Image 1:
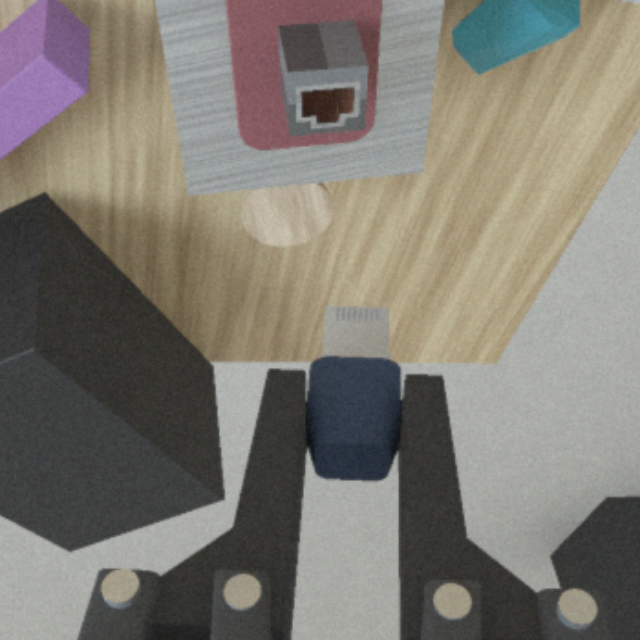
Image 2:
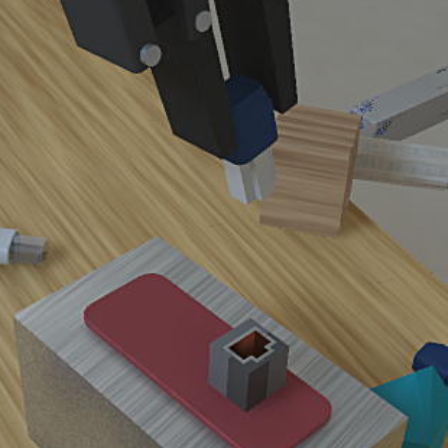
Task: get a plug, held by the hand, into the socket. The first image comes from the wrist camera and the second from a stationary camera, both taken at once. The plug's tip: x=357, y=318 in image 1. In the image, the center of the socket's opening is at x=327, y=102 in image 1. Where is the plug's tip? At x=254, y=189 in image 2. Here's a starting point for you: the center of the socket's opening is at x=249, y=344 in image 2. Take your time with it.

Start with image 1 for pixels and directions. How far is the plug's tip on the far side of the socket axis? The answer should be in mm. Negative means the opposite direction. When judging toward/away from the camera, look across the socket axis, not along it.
0.0
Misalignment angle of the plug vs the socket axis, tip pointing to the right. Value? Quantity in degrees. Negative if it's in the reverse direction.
+10
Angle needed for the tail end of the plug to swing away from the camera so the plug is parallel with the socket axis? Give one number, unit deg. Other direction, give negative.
+8
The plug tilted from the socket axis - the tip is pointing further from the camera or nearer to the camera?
further
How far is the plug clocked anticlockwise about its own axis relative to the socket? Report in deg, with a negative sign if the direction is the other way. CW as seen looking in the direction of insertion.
0
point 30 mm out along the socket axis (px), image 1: x=349, y=192
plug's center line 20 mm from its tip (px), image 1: x=354, y=403
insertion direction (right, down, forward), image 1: [-0.15, -0.80, 0.59]
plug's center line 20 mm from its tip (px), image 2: x=242, y=129
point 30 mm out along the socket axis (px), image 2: x=255, y=272
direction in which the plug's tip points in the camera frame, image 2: [0.18, 0.67, 0.72]
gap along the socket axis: 62.3 mm
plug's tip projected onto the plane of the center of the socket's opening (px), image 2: x=242, y=352
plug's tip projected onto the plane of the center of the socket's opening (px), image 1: x=310, y=106
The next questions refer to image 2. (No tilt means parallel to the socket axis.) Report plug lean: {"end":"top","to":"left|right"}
{"end":"top","to":"left"}
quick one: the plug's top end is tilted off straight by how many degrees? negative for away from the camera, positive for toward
+4°
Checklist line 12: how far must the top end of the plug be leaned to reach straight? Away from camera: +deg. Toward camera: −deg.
4°
